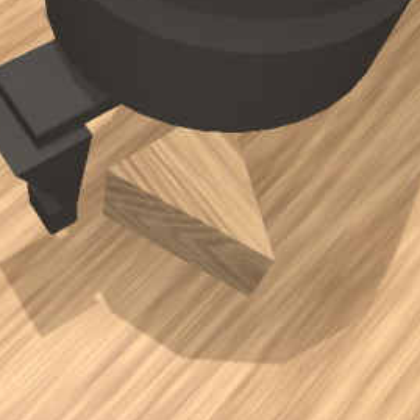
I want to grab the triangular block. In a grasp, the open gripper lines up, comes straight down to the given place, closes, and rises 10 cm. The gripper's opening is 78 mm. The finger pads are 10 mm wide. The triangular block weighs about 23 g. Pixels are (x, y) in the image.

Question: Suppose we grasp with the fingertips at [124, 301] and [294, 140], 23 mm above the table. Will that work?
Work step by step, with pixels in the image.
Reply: Way in: clear.
The fingers overlap it by 10 mm from their tips.
Width at the pads: 26 mm
Once gripped, the pads press on it about 25° from head-on.
Weight: about 23 g
Center of mass: [193, 196], 10 mm horizontally from the middle of where it's gripped
The pads can hold that.
Answer: Yes.
